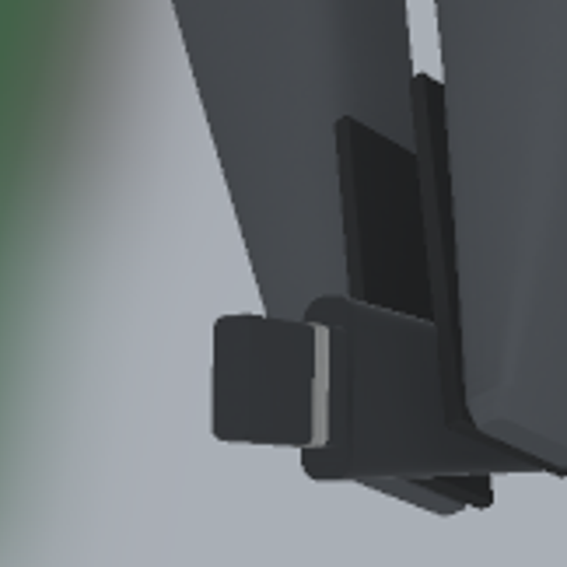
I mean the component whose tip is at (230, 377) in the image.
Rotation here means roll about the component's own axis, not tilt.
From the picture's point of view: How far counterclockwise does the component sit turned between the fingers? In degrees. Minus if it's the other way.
-18

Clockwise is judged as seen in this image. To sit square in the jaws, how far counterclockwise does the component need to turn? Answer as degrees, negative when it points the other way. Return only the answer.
18
